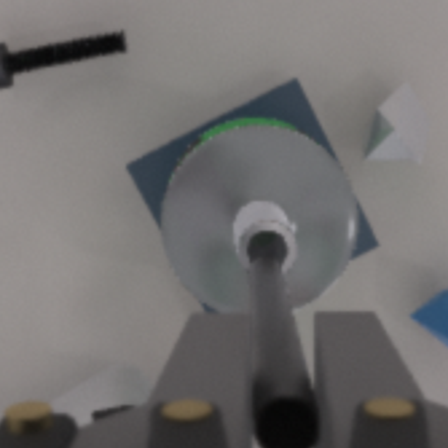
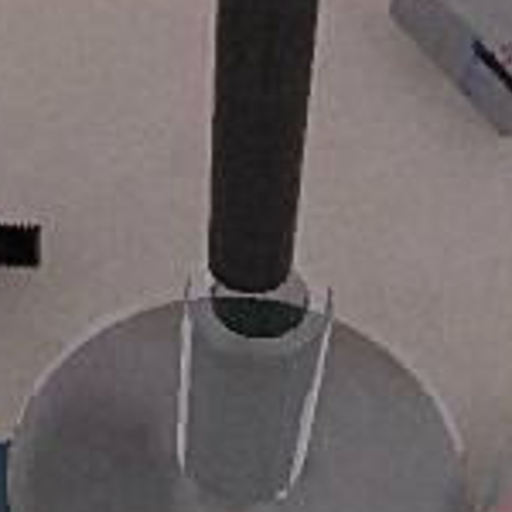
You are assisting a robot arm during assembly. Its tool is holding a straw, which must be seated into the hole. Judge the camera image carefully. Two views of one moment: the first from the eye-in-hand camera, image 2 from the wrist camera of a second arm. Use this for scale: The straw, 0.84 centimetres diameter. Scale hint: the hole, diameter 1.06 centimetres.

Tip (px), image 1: (265, 273)
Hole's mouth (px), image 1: (267, 250)
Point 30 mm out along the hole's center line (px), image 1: (275, 278)
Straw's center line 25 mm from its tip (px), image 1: (267, 290)
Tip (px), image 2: (250, 262)
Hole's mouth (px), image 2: (259, 297)
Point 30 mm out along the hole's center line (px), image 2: (284, 94)
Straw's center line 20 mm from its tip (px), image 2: (260, 105)
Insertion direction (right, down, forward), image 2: [-0.03, 0.55, 0.83]
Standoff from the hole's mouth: 10.3 mm
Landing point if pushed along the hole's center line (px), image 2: (243, 322)
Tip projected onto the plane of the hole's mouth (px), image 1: (263, 263)

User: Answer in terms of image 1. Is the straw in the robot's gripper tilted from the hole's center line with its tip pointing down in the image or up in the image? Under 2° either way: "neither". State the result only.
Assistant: Down

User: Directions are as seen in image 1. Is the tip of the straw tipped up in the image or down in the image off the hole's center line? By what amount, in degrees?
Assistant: 5° down

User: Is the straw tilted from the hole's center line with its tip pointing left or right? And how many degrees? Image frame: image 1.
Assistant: 2° right

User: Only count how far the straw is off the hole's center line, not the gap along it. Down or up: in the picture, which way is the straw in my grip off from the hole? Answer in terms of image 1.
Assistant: down

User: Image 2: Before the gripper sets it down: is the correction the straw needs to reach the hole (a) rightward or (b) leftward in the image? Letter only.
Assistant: a

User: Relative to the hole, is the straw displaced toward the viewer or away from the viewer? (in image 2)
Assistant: Toward the viewer

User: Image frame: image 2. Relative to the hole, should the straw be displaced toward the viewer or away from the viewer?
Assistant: Away from the viewer

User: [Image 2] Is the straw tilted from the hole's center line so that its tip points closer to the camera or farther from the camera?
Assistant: Closer

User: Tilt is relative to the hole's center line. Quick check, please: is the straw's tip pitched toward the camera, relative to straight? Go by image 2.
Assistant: Yes
